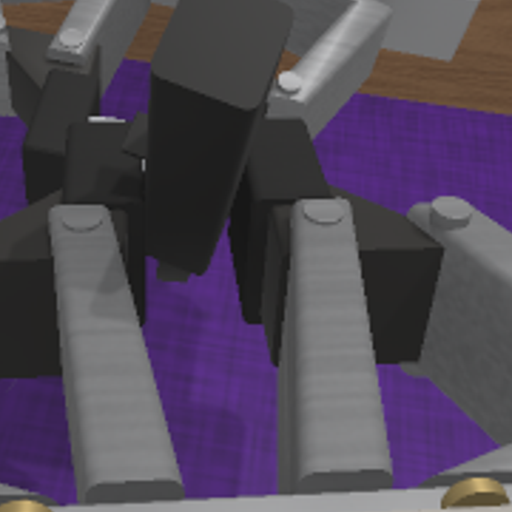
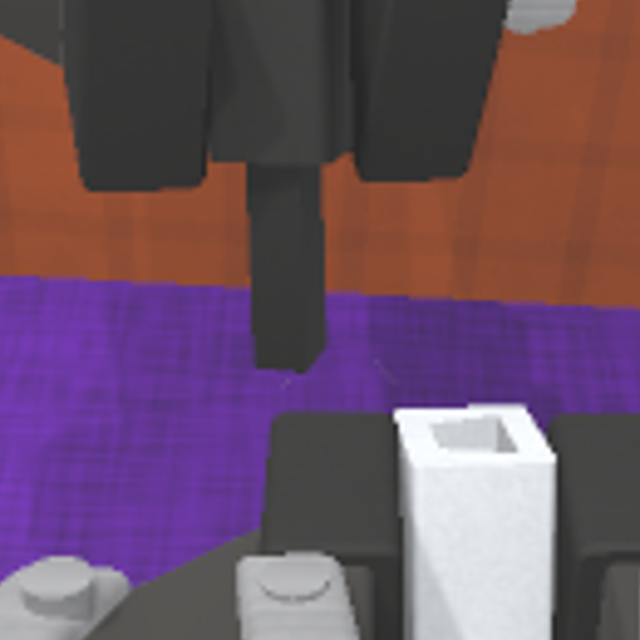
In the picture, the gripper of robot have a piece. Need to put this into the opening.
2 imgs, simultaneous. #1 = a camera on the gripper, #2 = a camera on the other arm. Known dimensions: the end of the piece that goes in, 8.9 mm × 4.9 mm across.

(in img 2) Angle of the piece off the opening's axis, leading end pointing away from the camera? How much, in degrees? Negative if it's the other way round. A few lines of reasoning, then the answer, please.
If it were straight, the piece would be seen about 76° from end-on
It's seen about 76° from end-on
Its back end leans 76 - 76 = 0°
Final answer: 0
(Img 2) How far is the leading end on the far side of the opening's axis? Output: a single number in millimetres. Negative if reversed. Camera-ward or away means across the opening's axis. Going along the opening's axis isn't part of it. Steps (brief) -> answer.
Img 2: leading end at (289, 360), opening at (471, 434)
Img 1: leading end at (179, 262), opening at (114, 159)
Let g be the gap along the axis, d the offset away from img 2's camera, and s the offset to the right in img 2
s ≈ -14.9 mm
In img 2 it looks 6.3 mm out along the axis: 0.96 g + 0.29 d + 0.02 s = 6.3
In img 1 it looks -17.4 mm out along the axis: 0.37 g - 0.9 d + 0.25 s = -17.4
Solving: g = 2.0 mm, d = 16.0 mm
Final answer: +16.0
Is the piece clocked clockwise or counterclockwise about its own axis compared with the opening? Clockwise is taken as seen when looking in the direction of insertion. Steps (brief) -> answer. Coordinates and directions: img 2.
Across its leading end, its midline runs from (261, 359) to (317, 361)
Matched to the opening, that would run from (260, 361) to (317, 360)
So it's rolled about 14° clockwise
Final answer: Clockwise
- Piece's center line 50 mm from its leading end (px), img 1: (202, 146)
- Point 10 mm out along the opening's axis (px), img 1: (113, 136)
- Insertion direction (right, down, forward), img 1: [-0.06, 0.35, 0.93]
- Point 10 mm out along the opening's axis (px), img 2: (472, 309)
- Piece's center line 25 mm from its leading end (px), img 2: (279, 63)
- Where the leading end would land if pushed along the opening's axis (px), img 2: (289, 382)
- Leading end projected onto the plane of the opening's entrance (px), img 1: (178, 265)
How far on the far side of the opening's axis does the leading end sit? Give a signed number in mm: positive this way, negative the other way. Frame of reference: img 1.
-18.4
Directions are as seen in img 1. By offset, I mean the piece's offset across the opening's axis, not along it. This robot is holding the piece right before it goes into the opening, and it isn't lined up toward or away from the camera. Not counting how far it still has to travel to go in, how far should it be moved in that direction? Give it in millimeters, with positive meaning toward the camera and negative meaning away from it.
-18.4 mm
